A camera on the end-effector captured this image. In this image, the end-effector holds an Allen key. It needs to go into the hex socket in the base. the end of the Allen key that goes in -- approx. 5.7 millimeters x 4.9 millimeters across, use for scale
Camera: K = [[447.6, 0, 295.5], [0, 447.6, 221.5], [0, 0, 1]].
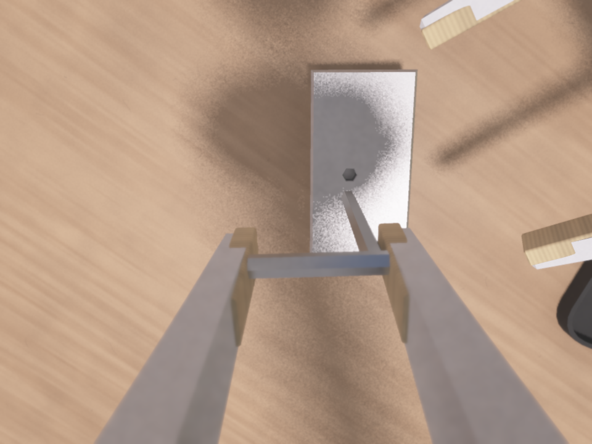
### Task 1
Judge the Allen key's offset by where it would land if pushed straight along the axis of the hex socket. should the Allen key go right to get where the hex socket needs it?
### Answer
yes
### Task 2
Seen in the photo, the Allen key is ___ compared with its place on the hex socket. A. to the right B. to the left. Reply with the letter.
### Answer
B
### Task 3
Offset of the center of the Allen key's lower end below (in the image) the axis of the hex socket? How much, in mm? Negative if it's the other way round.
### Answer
6.1
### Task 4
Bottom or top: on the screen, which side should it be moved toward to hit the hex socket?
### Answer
top
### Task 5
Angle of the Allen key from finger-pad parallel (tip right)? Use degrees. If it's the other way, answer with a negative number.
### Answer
0
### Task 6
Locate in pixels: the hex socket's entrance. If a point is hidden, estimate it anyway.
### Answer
[350, 175]
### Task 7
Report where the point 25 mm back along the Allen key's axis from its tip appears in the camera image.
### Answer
[353, 209]
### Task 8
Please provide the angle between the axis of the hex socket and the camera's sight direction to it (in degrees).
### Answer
9
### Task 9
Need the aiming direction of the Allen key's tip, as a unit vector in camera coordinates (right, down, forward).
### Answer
[0.04, -0.24, 0.97]
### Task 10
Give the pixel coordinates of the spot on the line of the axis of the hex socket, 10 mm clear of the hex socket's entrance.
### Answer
[351, 178]
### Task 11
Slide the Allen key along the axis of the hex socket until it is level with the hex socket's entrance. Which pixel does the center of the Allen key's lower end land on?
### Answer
[344, 188]
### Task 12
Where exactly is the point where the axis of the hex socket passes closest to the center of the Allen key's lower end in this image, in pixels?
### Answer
[354, 182]
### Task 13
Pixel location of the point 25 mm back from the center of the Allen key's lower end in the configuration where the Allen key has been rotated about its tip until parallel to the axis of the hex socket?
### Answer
[353, 209]
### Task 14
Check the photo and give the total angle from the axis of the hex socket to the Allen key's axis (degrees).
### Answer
0
